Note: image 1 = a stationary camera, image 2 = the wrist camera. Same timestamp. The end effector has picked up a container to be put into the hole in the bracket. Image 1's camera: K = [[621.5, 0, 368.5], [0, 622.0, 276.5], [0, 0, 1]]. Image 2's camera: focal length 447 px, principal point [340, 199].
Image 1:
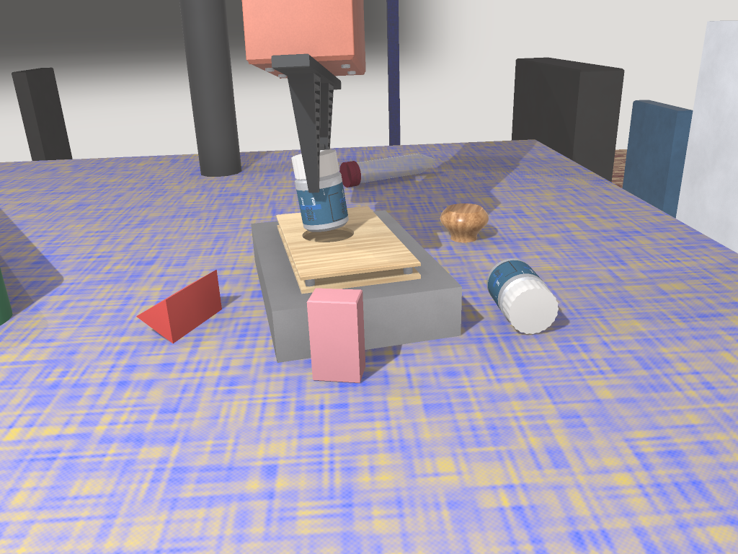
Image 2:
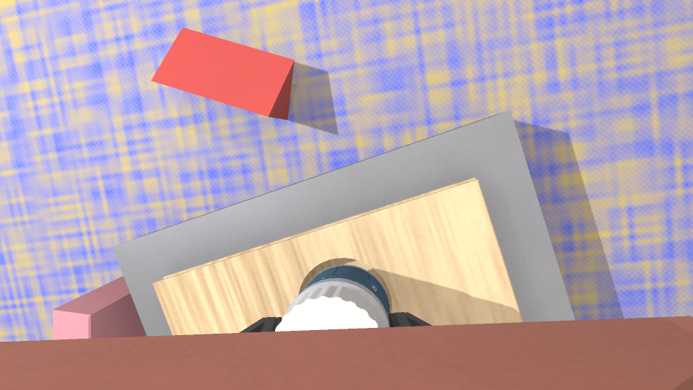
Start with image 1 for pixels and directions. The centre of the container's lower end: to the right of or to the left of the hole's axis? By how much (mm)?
1 mm left

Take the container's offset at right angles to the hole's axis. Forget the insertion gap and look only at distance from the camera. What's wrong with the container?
Too far from the camera.

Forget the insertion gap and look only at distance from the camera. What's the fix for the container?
Move it toward the camera.

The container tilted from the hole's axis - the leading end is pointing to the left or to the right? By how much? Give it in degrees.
7° right

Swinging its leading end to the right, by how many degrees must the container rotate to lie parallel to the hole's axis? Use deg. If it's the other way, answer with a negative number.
-7

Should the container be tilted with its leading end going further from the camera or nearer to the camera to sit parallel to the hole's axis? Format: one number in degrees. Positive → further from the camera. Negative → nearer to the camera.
4

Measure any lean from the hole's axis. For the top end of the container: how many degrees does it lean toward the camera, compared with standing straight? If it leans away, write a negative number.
-4°

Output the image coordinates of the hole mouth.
[328, 233]

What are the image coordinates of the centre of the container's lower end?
[326, 226]

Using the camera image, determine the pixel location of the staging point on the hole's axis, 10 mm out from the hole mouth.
[327, 218]

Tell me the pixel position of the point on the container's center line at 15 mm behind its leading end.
[322, 202]

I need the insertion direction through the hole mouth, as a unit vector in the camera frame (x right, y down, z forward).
[0.03, 0.93, 0.38]

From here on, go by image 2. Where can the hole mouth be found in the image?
[344, 304]

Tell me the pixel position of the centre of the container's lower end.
[346, 306]

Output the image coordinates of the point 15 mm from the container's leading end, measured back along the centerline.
[341, 319]

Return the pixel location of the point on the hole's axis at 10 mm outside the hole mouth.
[339, 315]

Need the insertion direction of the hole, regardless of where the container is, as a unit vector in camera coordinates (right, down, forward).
[0.15, -0.13, 0.98]

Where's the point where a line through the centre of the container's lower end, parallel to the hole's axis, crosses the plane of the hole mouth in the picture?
[348, 301]

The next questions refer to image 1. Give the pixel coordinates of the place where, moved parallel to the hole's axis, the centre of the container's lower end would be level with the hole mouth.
[327, 233]
